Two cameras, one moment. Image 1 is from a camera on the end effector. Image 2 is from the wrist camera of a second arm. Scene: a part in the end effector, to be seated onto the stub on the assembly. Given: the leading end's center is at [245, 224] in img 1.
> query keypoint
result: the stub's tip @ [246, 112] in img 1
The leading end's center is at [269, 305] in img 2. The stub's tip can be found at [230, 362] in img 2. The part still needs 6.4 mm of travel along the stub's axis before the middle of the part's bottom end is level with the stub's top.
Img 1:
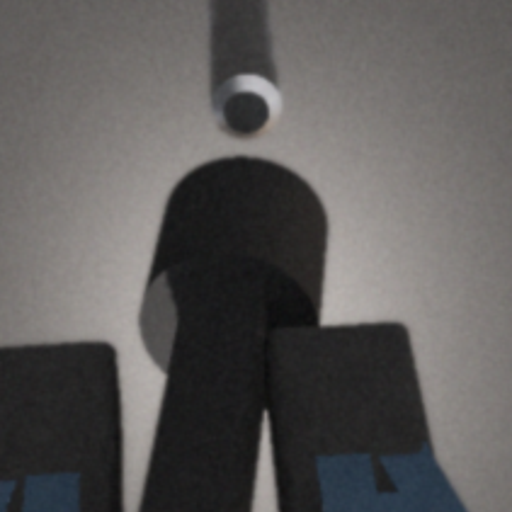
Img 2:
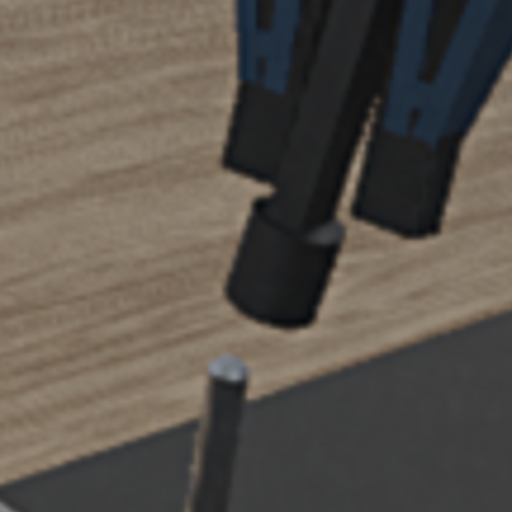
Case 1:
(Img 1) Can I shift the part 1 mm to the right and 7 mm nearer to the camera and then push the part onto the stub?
Not yet. Swing the part's back end 7° to the right and 6° nearer to the camera, pivoting on its leading end. Then make that move, and push it straight on.
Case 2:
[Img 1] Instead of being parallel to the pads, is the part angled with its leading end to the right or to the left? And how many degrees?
Right, 9°
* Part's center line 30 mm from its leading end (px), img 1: [201, 491]
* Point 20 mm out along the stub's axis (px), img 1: [256, 229]
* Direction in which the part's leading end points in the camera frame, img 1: [0.11, -0.47, 0.87]
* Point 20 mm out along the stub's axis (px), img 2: [250, 225]
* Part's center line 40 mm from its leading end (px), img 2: [362, 29]
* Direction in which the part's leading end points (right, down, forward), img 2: [-0.18, 0.81, 0.56]
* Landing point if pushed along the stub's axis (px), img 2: [262, 347]
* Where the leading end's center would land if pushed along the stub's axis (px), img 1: [243, 188]
